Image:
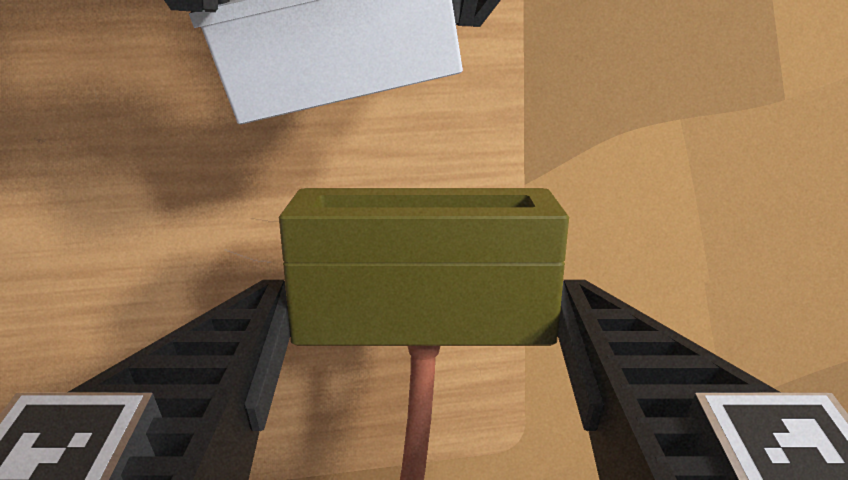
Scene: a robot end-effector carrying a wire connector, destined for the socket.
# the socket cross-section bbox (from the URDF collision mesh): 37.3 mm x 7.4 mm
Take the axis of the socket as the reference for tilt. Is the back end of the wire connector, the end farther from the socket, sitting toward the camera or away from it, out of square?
Toward the camera

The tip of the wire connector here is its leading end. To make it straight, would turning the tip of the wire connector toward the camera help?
Yes

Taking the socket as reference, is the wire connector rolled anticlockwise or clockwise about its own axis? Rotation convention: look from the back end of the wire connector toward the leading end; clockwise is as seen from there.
Anticlockwise

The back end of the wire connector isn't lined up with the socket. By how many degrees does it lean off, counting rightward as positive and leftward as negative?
-12°

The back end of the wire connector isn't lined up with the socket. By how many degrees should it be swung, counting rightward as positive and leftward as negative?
+12°

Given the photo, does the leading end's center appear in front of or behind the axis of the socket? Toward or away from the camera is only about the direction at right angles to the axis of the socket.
Behind

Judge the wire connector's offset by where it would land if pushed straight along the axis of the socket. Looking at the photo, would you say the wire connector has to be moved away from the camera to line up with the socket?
No

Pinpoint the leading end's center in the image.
(350, 93)

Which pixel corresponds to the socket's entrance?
(424, 201)

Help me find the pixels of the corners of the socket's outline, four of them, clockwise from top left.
(319, 194), (528, 194), (536, 207), (311, 207)

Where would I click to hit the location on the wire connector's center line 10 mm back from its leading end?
(333, 30)

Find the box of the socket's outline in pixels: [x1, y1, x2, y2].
[311, 194, 536, 207]

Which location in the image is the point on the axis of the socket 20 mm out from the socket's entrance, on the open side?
(424, 80)

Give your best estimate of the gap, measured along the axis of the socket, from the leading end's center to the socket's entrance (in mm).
17.9 mm

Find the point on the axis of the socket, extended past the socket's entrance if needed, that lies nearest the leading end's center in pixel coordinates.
(424, 94)

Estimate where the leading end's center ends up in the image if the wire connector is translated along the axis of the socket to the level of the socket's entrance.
(355, 198)

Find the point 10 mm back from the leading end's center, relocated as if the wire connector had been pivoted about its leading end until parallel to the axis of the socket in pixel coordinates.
(347, 28)
